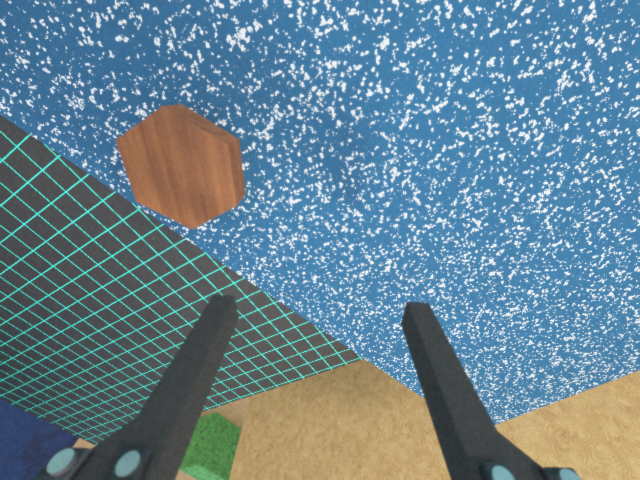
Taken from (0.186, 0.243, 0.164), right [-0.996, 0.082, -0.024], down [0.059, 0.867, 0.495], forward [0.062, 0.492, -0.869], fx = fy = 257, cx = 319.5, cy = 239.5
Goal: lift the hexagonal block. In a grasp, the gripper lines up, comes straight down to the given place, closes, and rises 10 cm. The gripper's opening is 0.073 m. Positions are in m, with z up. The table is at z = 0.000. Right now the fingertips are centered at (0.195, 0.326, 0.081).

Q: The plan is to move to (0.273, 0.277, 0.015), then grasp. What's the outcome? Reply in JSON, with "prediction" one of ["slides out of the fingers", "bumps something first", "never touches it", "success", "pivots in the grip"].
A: {"prediction": "success"}
